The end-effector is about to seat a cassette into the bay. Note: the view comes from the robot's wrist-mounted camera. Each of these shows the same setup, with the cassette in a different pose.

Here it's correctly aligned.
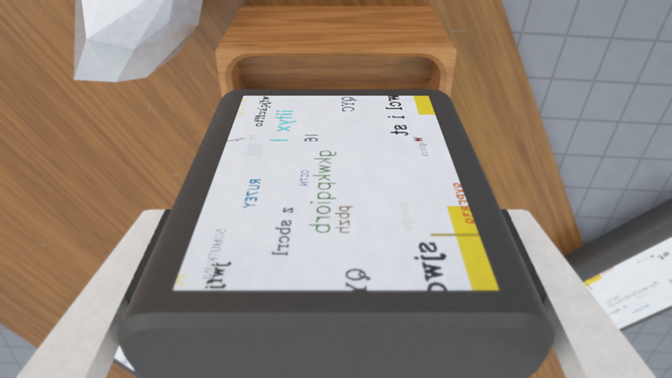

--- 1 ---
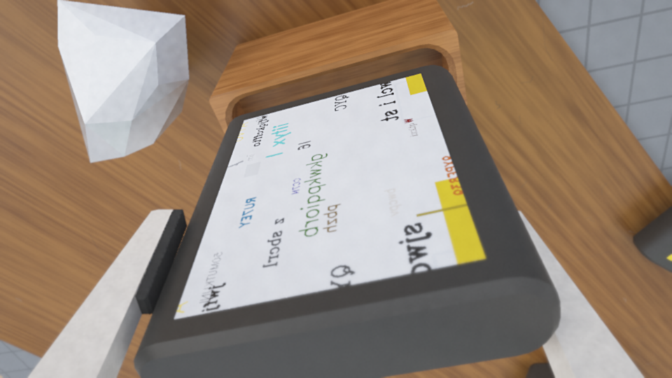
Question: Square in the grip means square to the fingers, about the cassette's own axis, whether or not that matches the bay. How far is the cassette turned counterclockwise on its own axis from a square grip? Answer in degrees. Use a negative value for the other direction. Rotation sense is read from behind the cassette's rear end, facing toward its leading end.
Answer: 16.2
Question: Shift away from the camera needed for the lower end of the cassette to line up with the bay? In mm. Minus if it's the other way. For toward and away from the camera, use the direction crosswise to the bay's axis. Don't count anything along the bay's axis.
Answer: -0.1
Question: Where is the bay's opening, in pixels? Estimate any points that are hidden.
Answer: (338, 103)
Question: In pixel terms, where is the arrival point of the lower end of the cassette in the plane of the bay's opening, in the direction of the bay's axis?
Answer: (338, 103)
